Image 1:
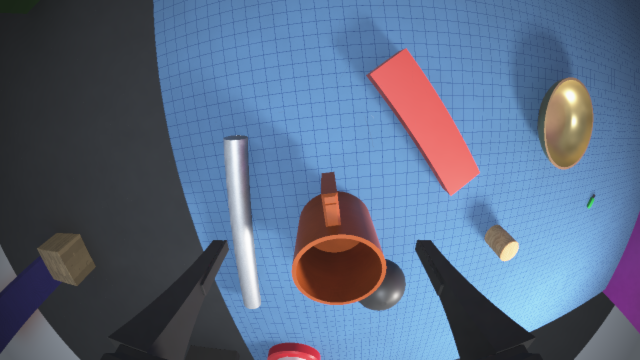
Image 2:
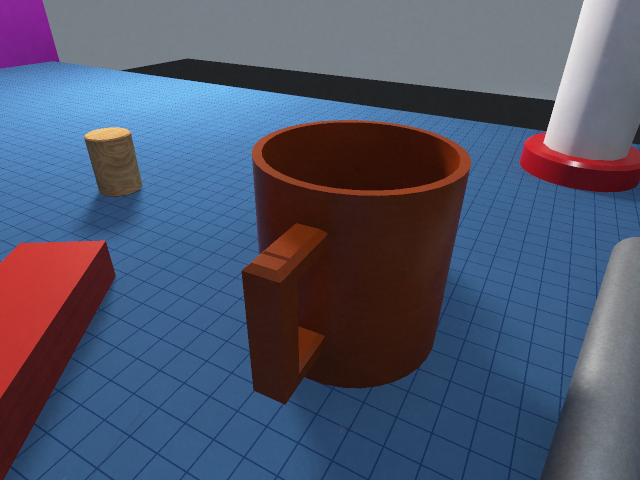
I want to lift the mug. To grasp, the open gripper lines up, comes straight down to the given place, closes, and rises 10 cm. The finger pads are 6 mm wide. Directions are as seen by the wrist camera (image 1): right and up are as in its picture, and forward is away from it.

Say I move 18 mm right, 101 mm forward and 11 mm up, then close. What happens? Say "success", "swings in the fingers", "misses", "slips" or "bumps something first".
success
